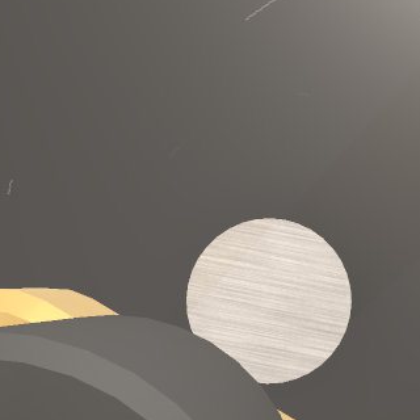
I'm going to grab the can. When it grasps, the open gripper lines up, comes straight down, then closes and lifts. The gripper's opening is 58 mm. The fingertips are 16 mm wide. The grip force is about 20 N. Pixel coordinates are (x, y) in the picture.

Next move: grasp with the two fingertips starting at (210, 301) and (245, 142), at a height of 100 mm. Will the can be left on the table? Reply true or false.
true
